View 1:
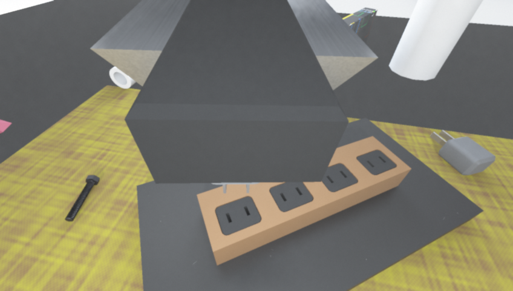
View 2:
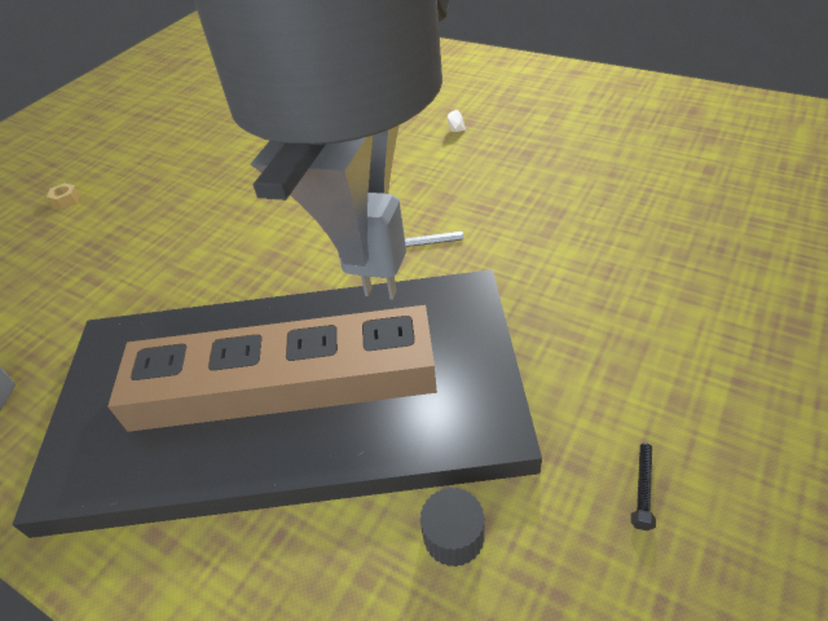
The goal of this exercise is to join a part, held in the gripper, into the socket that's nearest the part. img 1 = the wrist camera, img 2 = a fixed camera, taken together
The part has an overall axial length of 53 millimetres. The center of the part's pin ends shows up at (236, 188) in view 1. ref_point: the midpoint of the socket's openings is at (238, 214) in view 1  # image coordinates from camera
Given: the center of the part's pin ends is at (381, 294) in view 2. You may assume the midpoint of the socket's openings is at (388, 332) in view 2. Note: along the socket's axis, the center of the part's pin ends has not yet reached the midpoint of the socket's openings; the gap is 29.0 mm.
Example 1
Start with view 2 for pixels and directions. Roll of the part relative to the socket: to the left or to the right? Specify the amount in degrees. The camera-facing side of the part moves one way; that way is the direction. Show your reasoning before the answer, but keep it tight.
Across its tip, its midline runs from (367, 292) to (394, 295)
Matched to the socket, that would run from (366, 296) to (395, 292)
So it's rolled about 21° to the left
Answer: Left, 21°

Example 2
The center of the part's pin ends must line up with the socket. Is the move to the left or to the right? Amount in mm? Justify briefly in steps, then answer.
Tip at (381, 294), socket at (388, 332)
Gap along the axis ≈ 29.0 mm
Pushed straight in, it lands at (387, 332)
Its miss has a component of 0.2 px to the left
Scale that way ≈ 1.92 px/mm
Offset = 0.2 / 1.92 = 0.1 mm
Answer: Right, 0.1 mm

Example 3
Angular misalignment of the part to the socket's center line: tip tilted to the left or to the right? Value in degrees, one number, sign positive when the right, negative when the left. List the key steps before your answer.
Tip at (381, 294)
30 mm back along its center line: (371, 245)
If it were straight, that would be at (372, 247)
The difference has a component of 0.7 px to the left
At about 2.21 px/mm, that's 0.7 / 2.21 = 0.3 mm
Its rear end leans asin(0.3 / 30) = 1° that way, so its tip points to the right
Answer: +1
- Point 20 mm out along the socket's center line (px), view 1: (236, 197)
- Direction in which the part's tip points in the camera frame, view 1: [-0.05, 0.69, 0.73]
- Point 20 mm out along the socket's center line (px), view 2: (383, 306)
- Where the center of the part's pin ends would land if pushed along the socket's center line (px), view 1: (238, 214)
